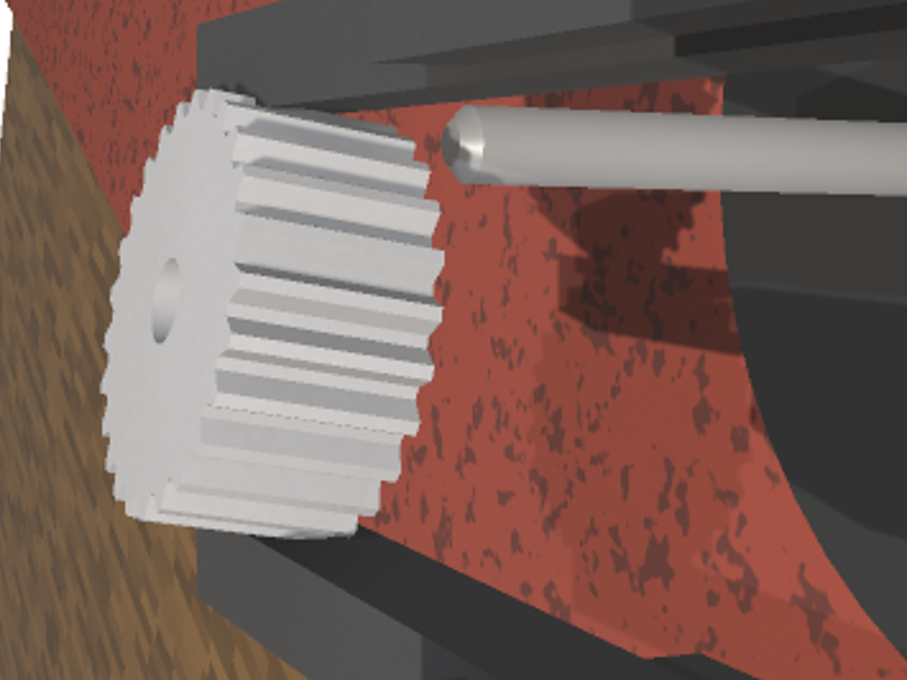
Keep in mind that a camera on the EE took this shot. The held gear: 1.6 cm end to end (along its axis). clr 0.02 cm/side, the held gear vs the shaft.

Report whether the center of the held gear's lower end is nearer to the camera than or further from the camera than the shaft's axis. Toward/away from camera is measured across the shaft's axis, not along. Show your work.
Leading end at [346, 331], shaft at [450, 144]
Gap along the axis ≈ 8.1 mm
Pushed straight on, it lands at [438, 330]
Its miss has a component of 9.3 px further from the camera
Scale that way ≈ 5.18 px/mm
Offset = 9.3 / 5.18 = 1.8 mm
So: Further

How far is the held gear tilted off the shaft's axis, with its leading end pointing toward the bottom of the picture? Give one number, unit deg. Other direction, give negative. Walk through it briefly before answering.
Leading end at [346, 331]
10 mm back along its center line: [231, 311]
If it were straight, that would be at [228, 331]
The difference has a component of 19.4 px toward the top of the picture
At about 12.67 px/mm, that's 19.4 / 12.67 = 1.5 mm
Its rear end leans asin(1.5 / 10) = 9° that way, so its leading end points toward the bottom of the picture
So: 9

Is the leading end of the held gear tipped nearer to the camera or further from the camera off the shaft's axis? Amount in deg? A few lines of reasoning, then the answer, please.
Leading end at [346, 331]
10 mm back along its center line: [231, 311]
If it were straight, that would be at [228, 331]
The difference has a component of 0.7 px nearer to the camera
At about 3.88 px/mm, that's 0.7 / 3.88 = 0.2 mm
Its rear end leans asin(0.2 / 10) = 1° that way, so its leading end points further from the camera
So: Further, 1°
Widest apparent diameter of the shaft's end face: 45 px
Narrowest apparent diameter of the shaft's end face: 19 px
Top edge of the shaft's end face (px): [450, 121]
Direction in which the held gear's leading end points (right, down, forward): [0.94, 0.18, 0.30]
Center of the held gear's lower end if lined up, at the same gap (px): [357, 140]
